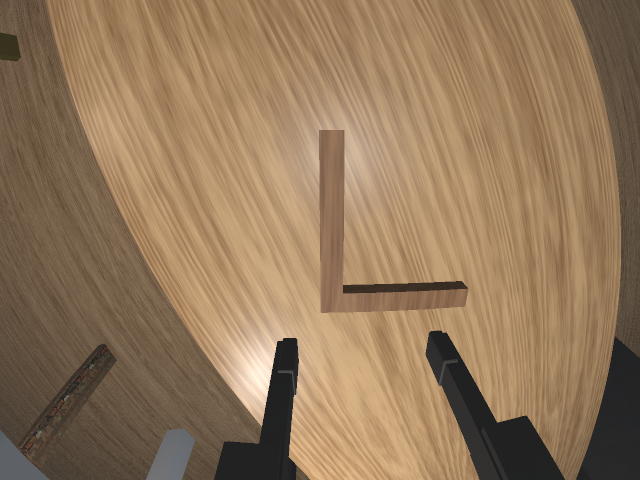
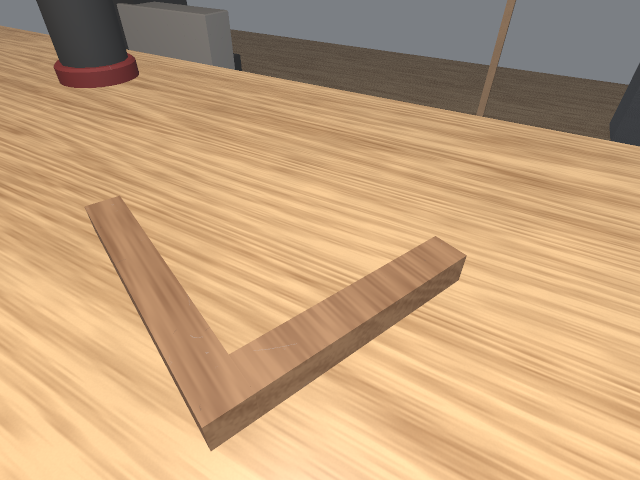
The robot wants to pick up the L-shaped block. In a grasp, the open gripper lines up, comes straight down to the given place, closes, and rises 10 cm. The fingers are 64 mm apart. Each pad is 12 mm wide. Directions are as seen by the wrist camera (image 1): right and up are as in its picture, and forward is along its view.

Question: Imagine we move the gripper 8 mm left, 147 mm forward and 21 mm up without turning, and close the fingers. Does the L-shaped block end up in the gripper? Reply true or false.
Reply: true

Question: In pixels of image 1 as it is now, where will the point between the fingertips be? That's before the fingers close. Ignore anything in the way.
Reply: [334, 273]

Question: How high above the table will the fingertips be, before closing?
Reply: 3 mm

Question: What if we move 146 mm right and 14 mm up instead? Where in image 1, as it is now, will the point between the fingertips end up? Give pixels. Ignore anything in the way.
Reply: [590, 302]

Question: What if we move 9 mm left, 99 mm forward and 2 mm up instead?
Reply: [335, 305]

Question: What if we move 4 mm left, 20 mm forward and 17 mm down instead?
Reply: [351, 365]

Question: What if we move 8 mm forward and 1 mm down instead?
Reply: [361, 345]

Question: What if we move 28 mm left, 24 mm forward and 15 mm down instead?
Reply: [308, 360]

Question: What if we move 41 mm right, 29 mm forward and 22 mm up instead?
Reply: [426, 291]

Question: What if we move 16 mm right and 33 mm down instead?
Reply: [392, 404]

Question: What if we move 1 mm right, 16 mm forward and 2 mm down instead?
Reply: [361, 342]
